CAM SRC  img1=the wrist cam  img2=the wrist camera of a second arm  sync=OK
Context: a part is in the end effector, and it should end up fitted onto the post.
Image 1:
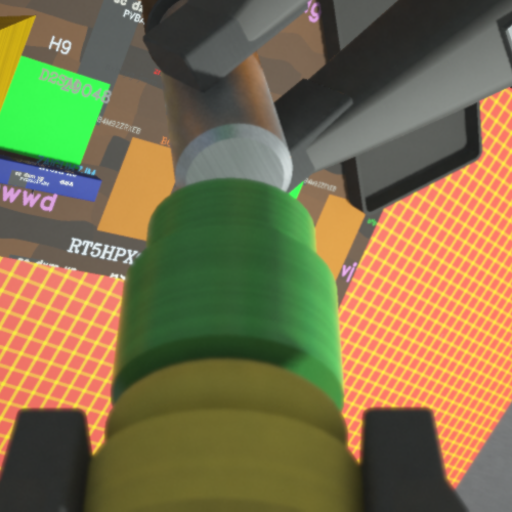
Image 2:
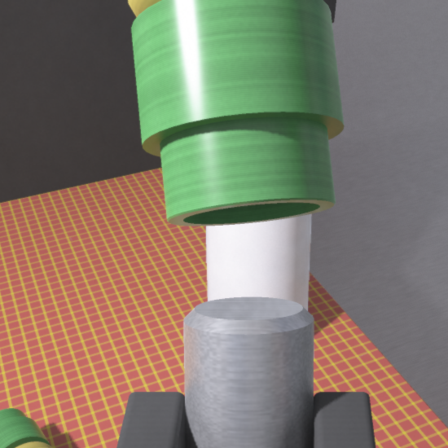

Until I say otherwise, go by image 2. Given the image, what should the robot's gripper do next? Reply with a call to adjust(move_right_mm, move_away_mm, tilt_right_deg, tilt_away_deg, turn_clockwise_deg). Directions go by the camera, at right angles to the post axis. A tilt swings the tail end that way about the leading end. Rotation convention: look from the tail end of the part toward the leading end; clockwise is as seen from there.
adjust(-0.7, -2.9, 6, -12, 0)
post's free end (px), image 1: [235, 180]
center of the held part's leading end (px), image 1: [231, 236]
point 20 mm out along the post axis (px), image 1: [248, 241]
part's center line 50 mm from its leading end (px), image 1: [225, 483]
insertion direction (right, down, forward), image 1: [-0.12, -0.59, 0.80]
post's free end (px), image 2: [248, 307]
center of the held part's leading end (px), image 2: [251, 214]
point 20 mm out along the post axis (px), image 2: [248, 199]
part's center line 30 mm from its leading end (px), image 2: [235, 56]
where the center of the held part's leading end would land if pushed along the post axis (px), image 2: [252, 304]
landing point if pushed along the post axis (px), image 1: [220, 184]
